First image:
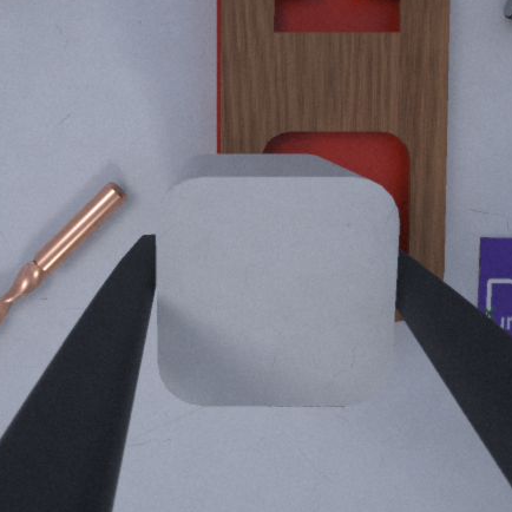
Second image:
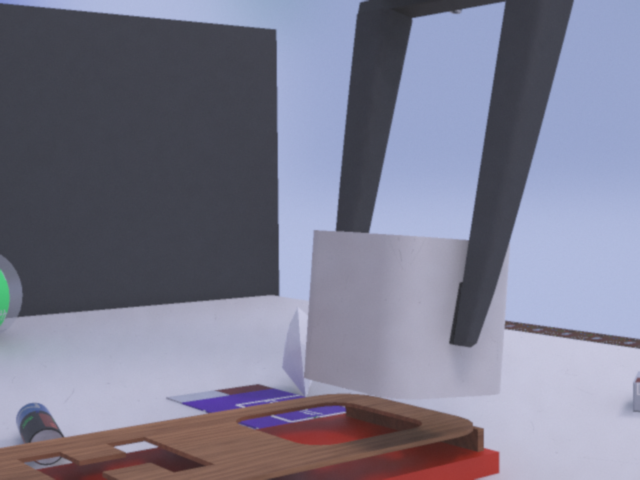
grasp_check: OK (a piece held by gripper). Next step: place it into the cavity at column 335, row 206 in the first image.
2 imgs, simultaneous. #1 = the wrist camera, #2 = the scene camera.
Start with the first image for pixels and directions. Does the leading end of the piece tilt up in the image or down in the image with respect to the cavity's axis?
Up

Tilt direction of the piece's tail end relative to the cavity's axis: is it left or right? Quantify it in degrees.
0.2° left

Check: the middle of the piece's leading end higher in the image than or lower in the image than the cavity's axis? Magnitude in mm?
7.6 mm lower
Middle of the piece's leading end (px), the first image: (254, 235)
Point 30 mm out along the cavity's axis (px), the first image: (361, 217)
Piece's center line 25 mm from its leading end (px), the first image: (263, 258)
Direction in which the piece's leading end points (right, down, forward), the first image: [0.00, -0.13, 0.99]
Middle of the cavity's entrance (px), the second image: (328, 421)
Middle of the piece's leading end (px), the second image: (401, 384)
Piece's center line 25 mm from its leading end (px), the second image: (405, 312)
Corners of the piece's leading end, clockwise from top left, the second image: (291, 375), (405, 371), (513, 393), (395, 400)
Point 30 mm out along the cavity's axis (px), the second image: (327, 340)
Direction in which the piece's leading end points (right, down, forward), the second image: [-0.07, 1.00, 0.00]
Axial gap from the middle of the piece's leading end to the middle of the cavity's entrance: 17.6 mm
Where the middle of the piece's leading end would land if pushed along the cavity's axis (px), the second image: (401, 434)
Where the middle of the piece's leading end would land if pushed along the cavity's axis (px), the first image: (249, 227)

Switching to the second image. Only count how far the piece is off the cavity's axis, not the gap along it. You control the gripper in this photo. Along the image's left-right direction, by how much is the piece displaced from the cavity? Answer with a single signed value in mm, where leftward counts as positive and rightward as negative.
-26.1 mm

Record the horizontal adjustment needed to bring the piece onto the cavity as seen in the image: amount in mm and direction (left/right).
26.1 mm left
